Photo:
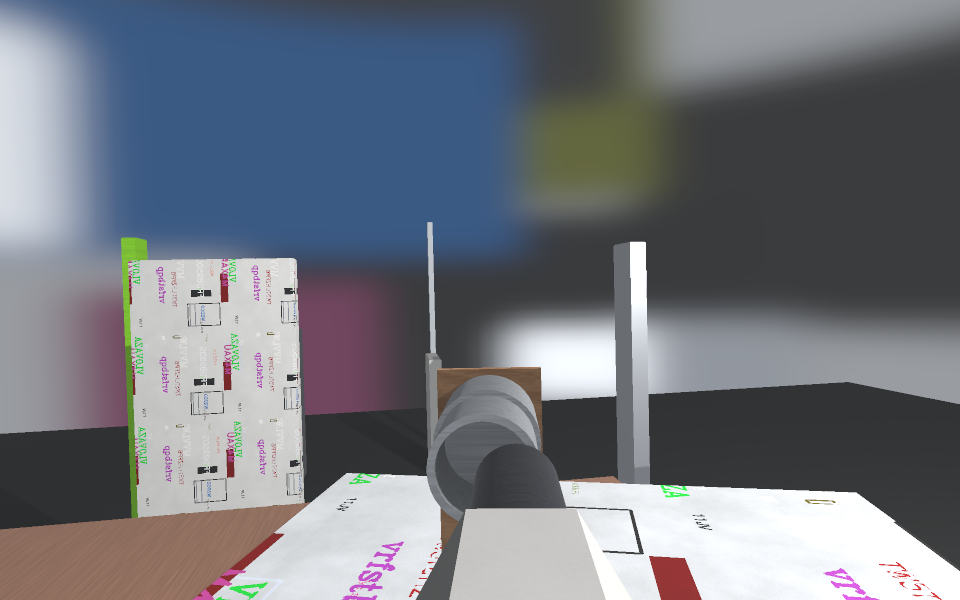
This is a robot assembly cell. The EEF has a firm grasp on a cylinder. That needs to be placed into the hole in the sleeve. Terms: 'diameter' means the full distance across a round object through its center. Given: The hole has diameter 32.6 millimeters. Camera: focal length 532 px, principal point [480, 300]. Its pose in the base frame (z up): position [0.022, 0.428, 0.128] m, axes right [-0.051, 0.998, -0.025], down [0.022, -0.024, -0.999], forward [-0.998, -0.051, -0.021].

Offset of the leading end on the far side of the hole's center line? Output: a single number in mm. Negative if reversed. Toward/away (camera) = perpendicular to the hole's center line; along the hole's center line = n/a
3.8

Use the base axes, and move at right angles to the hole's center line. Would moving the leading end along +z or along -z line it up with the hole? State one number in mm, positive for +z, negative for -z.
4.5

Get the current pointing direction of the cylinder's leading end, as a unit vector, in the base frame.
[-1.00, 0.00, 0.00]

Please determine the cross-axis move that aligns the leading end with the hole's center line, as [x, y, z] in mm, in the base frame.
[0.0, -10.7, 4.5]

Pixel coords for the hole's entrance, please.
[483, 470]

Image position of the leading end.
[516, 485]

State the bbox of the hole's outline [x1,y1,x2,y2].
[434, 421, 532, 519]

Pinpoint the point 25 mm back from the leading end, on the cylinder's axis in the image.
[518, 518]

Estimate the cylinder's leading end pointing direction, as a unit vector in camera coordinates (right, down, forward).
[0.05, -0.02, 1.00]

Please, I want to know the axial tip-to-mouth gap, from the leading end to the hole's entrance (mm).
1.5

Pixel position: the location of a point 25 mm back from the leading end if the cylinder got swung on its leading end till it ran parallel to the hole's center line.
[518, 518]

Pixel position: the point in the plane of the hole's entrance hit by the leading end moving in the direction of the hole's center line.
[516, 483]

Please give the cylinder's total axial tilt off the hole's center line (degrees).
0

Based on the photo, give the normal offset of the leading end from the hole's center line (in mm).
11.6
